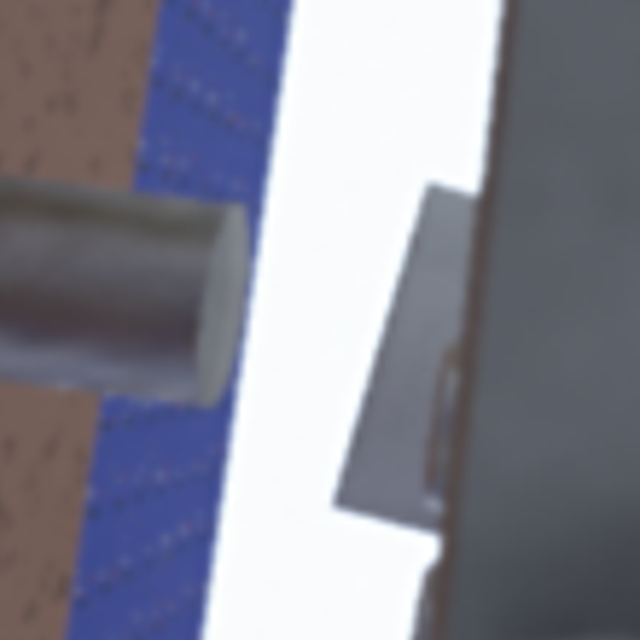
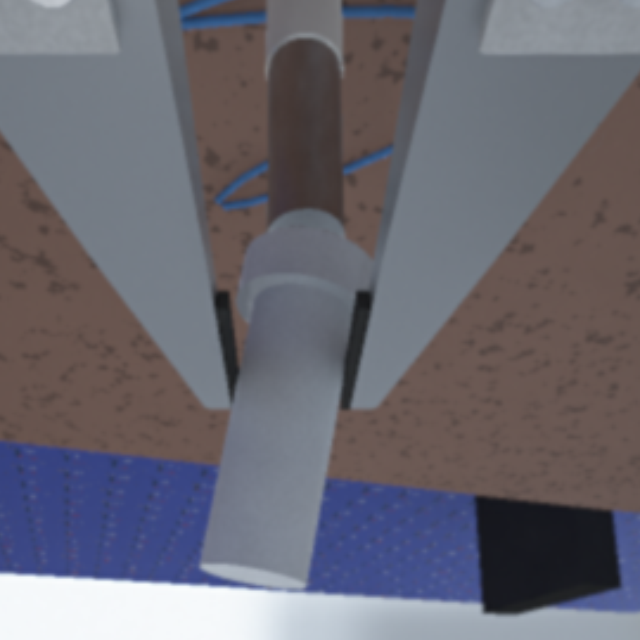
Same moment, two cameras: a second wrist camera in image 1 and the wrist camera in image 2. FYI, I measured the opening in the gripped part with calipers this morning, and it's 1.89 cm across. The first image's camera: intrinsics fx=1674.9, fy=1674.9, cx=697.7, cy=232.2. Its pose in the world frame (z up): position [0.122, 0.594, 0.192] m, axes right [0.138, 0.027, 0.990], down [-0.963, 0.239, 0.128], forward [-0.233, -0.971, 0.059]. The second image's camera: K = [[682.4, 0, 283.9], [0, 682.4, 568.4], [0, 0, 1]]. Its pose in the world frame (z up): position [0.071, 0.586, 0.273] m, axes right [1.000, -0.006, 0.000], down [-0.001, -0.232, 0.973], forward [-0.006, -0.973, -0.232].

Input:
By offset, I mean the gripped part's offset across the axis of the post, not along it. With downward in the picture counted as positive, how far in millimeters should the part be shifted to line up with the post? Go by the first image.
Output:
-2 mm
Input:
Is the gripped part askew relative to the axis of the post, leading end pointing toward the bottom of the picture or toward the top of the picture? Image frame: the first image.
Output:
up
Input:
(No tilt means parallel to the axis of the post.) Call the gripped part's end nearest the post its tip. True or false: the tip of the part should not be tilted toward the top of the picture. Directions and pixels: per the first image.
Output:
True
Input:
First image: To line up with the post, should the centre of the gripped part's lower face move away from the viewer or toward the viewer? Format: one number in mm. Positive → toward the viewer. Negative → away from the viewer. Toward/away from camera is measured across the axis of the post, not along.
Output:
-8
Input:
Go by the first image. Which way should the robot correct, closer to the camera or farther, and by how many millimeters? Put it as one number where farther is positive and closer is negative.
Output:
+8 mm
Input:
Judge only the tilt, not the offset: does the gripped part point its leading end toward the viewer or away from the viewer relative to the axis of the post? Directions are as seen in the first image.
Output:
toward
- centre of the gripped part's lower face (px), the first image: (377, 341)
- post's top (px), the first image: (225, 305)
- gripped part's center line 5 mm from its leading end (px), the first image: (434, 357)
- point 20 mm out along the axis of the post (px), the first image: (448, 332)
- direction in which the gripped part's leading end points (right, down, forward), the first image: [-0.94, -0.28, -0.17]
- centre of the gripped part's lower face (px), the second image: (311, 271)
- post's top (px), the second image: (305, 237)
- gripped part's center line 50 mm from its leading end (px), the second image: (269, 489)
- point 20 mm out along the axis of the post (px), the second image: (306, 313)
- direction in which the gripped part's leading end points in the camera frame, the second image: [0.18, -0.97, 0.16]
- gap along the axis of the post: 15 mm
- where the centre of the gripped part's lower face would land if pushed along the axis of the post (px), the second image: (310, 213)
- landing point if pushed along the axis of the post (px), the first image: (203, 320)
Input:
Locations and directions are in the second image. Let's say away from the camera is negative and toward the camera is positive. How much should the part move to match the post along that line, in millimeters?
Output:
-8 mm
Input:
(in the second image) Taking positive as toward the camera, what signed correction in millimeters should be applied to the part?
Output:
-8 mm
